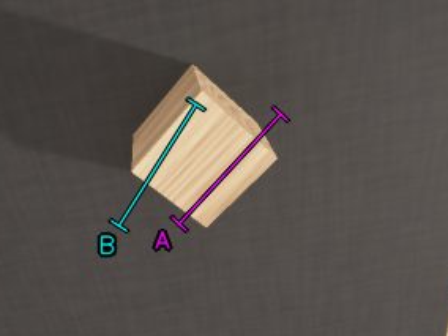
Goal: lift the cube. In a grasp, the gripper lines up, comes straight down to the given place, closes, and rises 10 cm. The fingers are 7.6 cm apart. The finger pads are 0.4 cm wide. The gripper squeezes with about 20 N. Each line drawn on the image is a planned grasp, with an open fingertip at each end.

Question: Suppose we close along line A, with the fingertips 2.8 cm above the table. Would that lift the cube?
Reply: Yes.
